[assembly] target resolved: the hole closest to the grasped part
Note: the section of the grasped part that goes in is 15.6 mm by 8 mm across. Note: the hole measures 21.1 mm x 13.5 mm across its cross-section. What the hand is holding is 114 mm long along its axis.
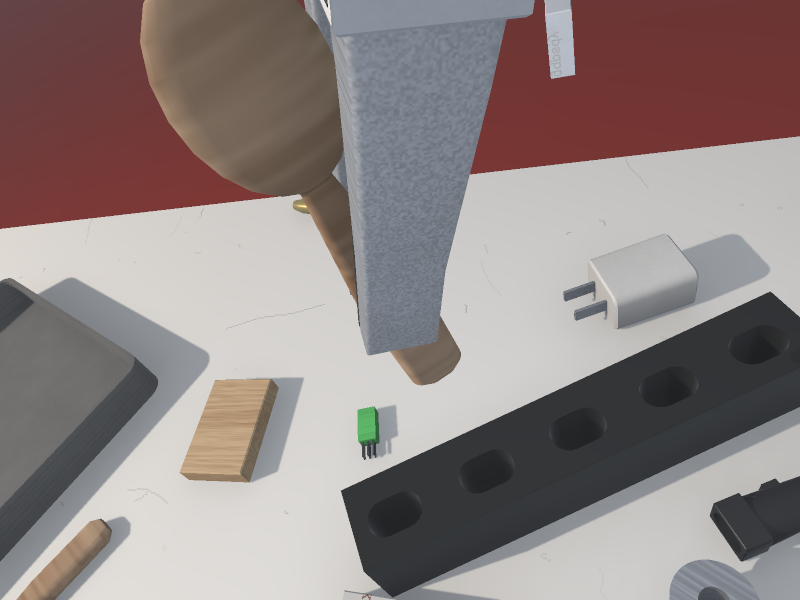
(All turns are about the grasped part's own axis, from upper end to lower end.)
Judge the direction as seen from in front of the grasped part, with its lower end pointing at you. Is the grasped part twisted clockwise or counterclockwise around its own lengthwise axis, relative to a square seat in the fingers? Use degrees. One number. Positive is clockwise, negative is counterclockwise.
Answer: 11

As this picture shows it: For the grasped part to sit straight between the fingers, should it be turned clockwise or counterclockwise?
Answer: Clockwise

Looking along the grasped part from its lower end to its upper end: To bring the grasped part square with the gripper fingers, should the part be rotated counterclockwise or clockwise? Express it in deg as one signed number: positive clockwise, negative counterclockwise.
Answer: -11

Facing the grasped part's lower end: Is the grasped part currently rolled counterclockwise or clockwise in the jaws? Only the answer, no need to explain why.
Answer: Clockwise
